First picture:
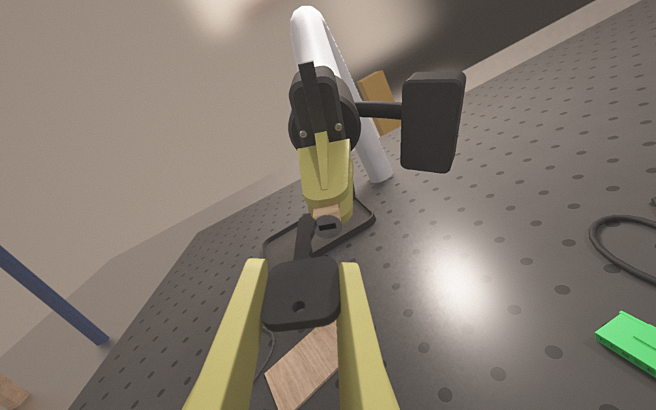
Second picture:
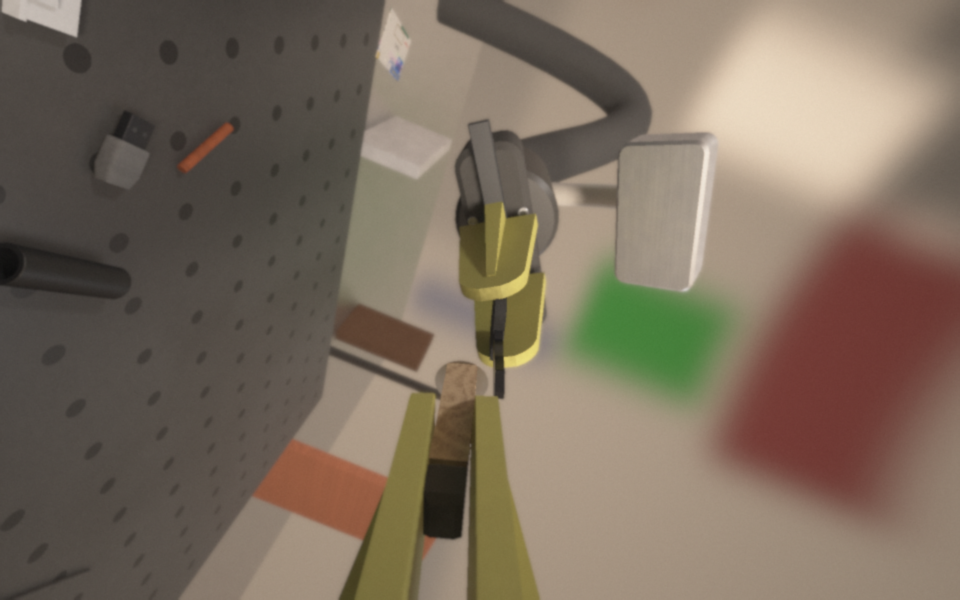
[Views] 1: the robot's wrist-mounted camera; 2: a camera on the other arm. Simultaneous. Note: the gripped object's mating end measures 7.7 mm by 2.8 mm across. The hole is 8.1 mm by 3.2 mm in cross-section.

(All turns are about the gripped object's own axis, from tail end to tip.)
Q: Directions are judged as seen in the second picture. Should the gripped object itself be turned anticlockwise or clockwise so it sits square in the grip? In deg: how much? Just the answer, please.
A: anticlockwise, 16 deg
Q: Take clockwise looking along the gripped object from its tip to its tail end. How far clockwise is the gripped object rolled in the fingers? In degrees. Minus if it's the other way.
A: 16
